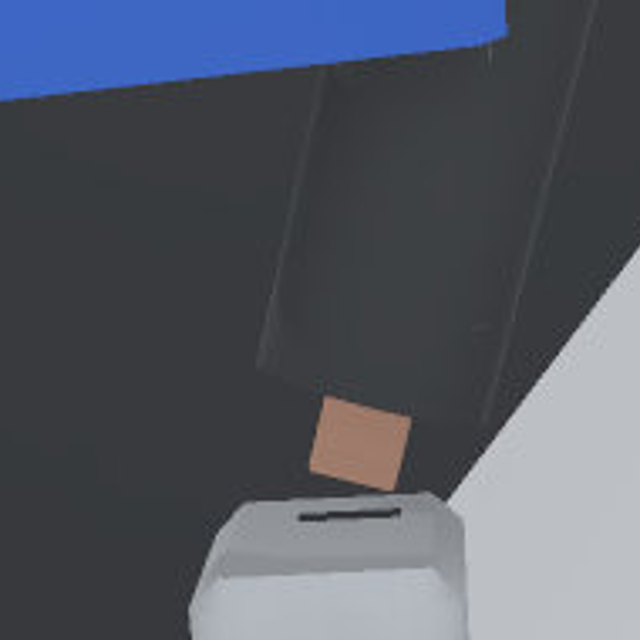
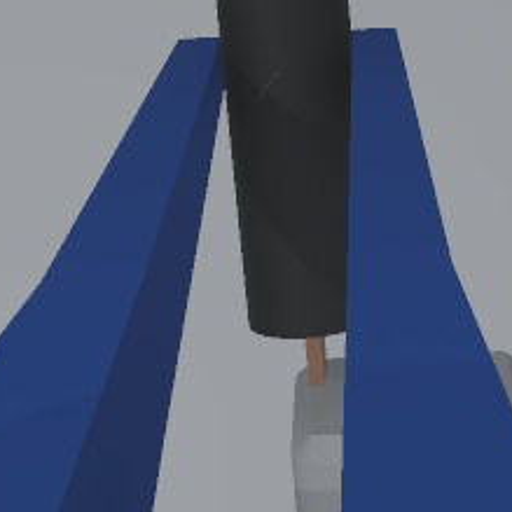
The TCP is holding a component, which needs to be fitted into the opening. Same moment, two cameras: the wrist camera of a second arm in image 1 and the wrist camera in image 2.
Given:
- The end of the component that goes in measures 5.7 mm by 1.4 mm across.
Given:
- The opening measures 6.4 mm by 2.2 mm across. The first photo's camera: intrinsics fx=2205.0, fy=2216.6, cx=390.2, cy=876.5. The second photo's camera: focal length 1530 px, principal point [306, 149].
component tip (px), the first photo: [351, 479]
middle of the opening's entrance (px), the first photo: [349, 515]
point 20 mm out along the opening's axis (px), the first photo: [327, 182]
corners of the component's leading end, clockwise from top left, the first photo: [308, 466], [393, 487], [393, 492], [307, 470]
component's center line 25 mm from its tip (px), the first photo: [448, 76]
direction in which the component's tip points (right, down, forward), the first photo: [-0.24, 0.90, 0.35]
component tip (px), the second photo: [318, 377]
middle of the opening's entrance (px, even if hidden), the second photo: [364, 388]
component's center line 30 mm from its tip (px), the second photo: [287, 50]
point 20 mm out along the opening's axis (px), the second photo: [352, 192]
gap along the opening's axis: 1.3 mm
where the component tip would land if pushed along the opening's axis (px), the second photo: [319, 389]
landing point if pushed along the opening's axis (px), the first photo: [352, 499]
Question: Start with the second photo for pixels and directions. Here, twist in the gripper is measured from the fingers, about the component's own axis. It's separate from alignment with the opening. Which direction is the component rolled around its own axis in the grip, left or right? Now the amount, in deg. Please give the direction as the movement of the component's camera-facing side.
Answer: 0 deg
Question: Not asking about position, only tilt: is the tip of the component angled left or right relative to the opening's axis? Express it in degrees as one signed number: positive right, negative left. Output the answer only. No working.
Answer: +1
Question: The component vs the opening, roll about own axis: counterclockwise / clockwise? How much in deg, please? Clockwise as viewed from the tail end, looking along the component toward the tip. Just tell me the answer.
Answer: 0 deg
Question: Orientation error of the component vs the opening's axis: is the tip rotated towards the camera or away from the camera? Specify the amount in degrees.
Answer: towards, 17 deg
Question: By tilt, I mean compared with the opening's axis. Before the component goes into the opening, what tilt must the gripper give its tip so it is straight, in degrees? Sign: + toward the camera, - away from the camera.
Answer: -17°
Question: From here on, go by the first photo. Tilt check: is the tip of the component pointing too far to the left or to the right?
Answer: left
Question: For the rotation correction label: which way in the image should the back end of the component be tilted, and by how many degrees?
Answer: Left, 17°
